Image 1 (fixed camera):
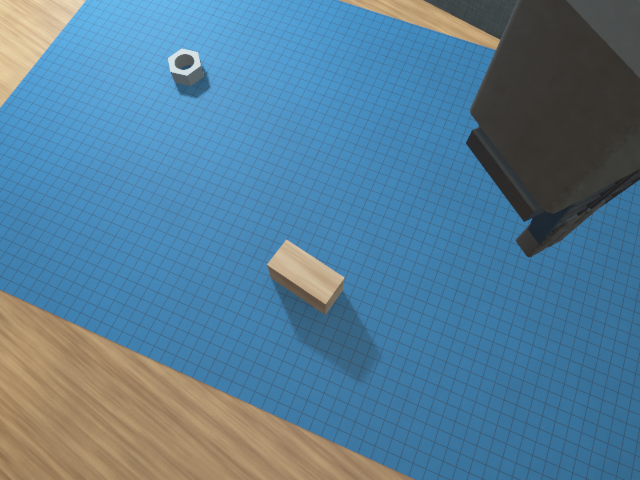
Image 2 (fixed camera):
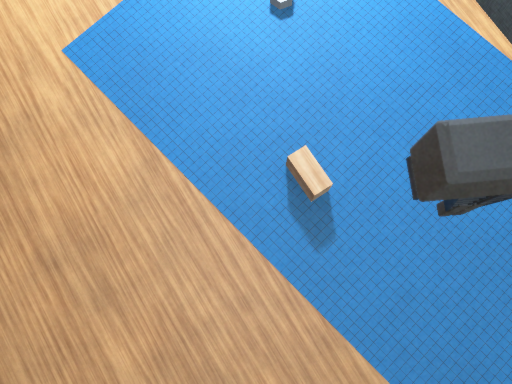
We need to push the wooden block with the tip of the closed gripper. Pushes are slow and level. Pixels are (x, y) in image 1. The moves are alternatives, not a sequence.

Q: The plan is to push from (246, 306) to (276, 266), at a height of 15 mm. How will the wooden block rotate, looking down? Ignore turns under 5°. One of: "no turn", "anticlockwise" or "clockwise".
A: clockwise

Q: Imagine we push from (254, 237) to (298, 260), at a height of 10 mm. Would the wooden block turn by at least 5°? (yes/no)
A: yes

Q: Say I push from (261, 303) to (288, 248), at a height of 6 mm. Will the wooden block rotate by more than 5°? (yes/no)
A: yes
